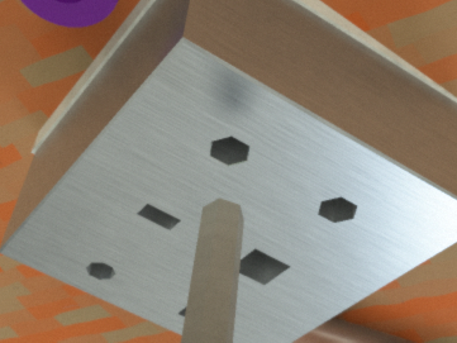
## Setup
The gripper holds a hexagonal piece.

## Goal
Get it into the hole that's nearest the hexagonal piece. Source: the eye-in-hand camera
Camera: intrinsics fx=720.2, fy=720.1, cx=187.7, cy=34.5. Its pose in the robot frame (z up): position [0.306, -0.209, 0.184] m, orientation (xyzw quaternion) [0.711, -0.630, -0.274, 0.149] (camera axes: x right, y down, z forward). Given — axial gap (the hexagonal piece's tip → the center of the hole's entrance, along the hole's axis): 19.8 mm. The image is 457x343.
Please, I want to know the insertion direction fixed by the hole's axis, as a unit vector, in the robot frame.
[0.05, 0.09, -0.99]
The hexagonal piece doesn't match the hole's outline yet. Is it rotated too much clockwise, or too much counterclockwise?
It's rotated too much counterclockwise.
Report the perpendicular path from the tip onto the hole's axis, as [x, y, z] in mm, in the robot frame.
[0.1, -0.1, 0.0]
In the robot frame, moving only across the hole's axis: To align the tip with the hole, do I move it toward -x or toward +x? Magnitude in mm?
+x, 0.1 mm
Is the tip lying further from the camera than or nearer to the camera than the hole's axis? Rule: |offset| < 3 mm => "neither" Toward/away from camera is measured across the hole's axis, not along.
neither
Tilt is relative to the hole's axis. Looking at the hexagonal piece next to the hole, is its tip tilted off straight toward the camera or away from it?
Its tip is tilted off away from the camera.
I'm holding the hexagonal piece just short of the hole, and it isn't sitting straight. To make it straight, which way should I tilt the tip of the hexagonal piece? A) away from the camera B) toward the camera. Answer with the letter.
B
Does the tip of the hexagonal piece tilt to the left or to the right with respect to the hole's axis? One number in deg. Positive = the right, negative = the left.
1.4
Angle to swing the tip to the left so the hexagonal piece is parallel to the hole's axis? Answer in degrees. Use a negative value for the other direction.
1.4
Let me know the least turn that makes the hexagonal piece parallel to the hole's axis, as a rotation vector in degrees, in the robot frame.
[2, -7, -1]
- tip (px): [223, 214]
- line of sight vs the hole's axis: 47.2°
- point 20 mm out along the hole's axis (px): [223, 214]
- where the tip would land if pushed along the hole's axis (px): [229, 151]
